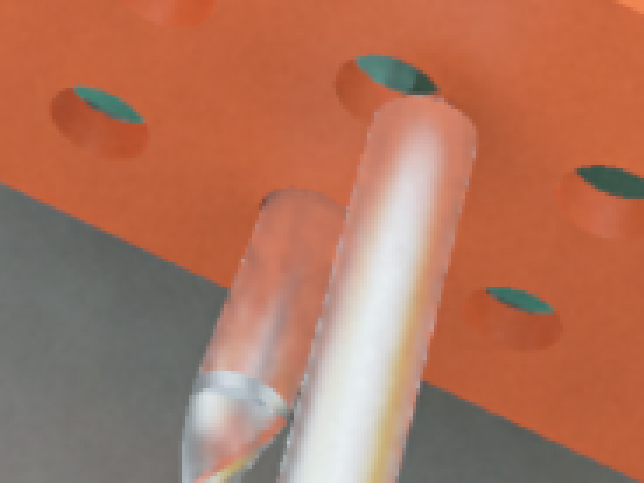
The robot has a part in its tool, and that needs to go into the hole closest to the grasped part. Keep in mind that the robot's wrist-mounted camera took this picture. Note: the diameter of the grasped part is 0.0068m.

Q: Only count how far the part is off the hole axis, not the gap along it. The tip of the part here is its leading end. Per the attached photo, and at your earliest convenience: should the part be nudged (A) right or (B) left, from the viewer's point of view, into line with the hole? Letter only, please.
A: B
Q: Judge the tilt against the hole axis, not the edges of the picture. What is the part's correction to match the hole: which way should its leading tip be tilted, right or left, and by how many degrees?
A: Right, 5 degrees
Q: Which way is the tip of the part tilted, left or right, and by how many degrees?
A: Left, 5 degrees
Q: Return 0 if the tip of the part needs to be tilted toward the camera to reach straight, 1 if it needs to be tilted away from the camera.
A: 1
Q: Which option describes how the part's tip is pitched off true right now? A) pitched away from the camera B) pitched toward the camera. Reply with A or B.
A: B
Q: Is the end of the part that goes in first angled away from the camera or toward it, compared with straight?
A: toward
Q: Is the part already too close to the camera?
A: Yes
